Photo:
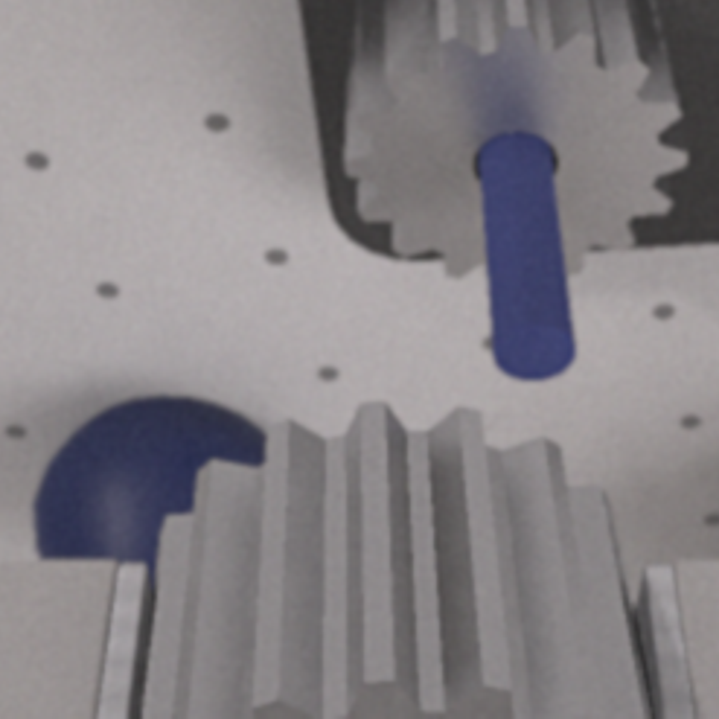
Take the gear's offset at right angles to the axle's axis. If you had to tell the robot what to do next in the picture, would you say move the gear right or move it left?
I'd say move it right.
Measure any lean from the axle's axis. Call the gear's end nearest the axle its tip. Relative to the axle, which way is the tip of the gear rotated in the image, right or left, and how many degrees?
Left, 2 degrees
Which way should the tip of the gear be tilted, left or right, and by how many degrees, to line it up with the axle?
Right, 2 degrees
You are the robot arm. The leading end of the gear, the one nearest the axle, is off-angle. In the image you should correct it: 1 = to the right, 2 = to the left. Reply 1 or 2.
1
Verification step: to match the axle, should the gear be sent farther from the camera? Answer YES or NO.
YES
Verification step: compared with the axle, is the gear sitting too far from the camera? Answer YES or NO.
NO
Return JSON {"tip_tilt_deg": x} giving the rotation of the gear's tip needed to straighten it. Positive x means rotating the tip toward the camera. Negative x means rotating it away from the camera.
{"tip_tilt_deg": 4}
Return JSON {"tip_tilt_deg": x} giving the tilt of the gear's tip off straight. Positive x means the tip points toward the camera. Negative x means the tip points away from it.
{"tip_tilt_deg": -4}
